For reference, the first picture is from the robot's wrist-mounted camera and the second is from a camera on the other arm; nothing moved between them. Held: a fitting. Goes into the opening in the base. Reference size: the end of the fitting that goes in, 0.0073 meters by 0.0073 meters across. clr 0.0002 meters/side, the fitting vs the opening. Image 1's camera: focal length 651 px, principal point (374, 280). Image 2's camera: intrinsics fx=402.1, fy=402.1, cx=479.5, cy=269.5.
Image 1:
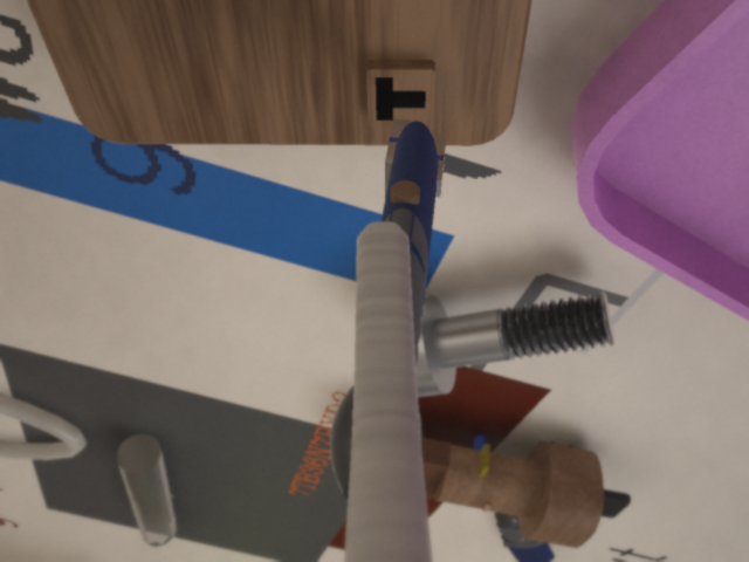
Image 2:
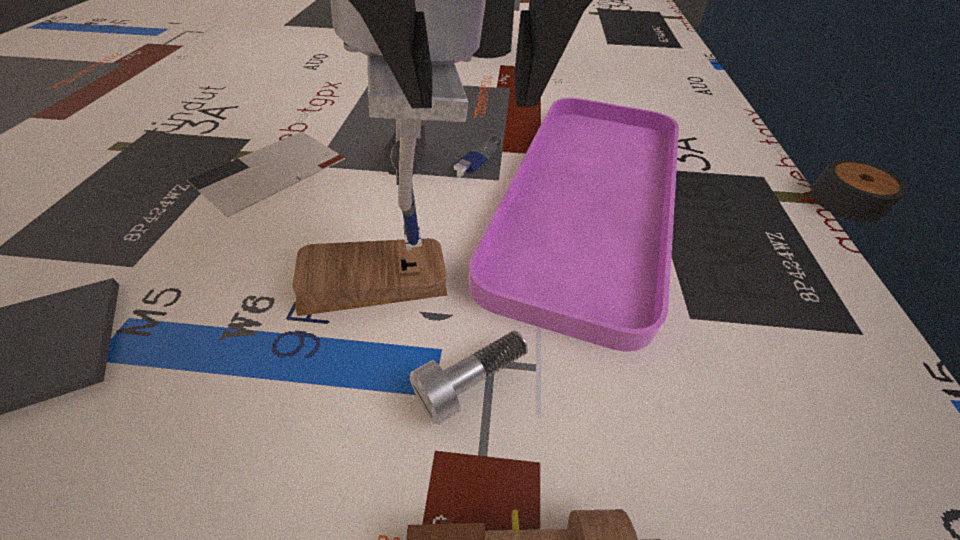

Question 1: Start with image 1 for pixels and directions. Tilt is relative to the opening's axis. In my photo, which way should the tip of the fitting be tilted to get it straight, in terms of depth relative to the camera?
Toward the camera
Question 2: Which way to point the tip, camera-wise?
Toward the camera.
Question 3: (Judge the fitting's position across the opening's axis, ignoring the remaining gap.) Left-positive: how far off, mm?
-3 mm
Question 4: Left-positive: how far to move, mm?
3 mm
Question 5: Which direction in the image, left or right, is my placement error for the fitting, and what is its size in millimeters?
Right, 3 mm
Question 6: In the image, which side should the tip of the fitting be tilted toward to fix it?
Left
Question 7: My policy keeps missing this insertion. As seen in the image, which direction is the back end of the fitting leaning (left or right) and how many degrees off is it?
Left, 5.3 degrees
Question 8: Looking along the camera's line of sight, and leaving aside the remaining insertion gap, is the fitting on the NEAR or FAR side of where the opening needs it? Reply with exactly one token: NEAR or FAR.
NEAR
